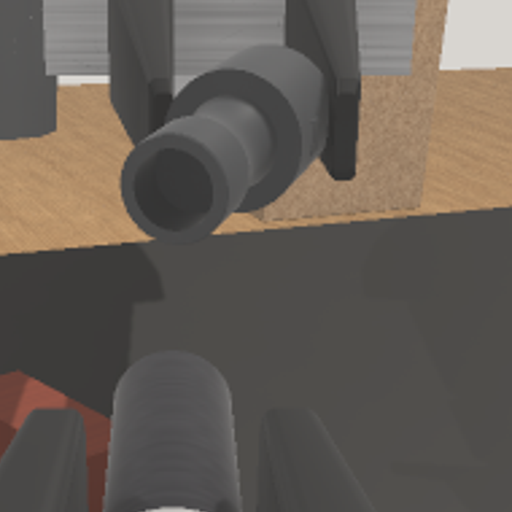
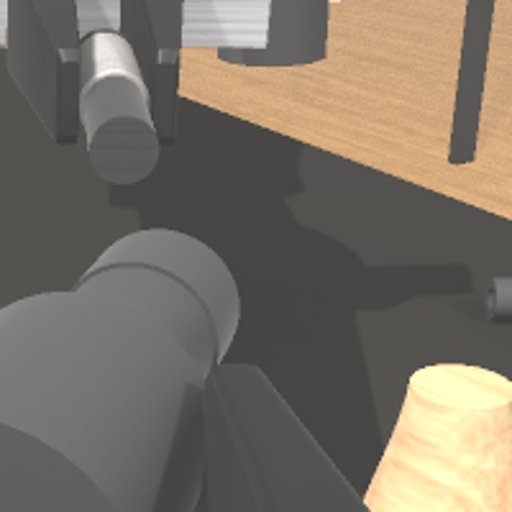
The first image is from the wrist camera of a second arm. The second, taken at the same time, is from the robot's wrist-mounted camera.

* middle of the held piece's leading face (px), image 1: (173, 190)
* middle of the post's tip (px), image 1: (172, 404)
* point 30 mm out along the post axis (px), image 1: (172, 300)
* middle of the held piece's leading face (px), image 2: (162, 302)
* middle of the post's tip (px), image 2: (124, 150)
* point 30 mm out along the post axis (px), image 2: (136, 204)
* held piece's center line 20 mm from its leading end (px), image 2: (114, 372)
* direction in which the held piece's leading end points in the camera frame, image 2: [0.35, -0.39, 0.85]
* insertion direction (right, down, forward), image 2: [0.03, -0.42, 0.91]
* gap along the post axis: 73 mm
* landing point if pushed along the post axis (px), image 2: (124, 139)
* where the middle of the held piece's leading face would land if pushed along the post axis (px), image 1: (173, 387)
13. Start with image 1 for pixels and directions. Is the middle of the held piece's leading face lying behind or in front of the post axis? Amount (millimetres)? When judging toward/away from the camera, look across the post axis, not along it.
in front, 2 mm
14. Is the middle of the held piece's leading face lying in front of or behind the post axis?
in front
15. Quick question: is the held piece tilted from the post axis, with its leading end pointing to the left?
yes
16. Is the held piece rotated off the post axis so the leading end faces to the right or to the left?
left
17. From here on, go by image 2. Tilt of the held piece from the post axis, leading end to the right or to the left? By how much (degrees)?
right, 18.2°
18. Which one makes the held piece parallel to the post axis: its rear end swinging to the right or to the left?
right
